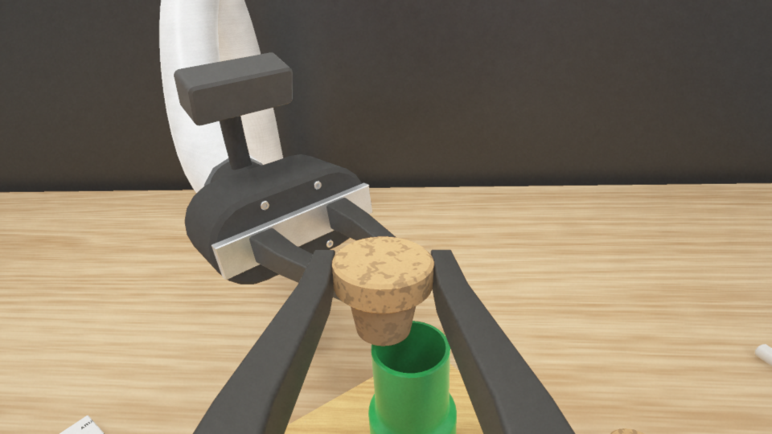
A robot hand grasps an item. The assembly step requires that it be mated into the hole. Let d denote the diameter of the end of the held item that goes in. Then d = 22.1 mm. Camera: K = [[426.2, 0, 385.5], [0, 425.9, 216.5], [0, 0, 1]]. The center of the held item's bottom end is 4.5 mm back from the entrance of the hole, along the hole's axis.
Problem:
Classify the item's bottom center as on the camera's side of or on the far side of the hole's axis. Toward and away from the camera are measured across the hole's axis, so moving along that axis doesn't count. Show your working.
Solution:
Bottom at (383, 327), hole at (410, 346)
Gap along the axis ≈ 4.5 mm
Pushed straight in, it lands at (384, 337)
Its miss has a component of 9.3 px away from the camera
Scale that way ≈ 2.15 px/mm
Offset = 9.3 / 2.15 = 4.3 mm
=> far side
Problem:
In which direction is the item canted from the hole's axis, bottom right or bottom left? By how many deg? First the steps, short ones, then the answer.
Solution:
Bottom at (383, 327)
20 mm back along its center line: (383, 275)
If it were straight, that would be at (380, 276)
The difference has a component of 3.1 px right
At about 3.23 px/mm, that's 3.1 / 3.23 = 1.0 mm
Its top leans asin(1.0 / 20) = 3° that way, so its bottom points left
=> left, 3°
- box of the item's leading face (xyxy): [356, 310, 410, 345]
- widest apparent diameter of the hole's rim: 70 px
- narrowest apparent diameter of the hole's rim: 50 px
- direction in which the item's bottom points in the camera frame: [0.00, 0.91, 0.41]
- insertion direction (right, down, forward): [0.05, 0.89, 0.44]
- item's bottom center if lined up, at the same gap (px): (409, 335)
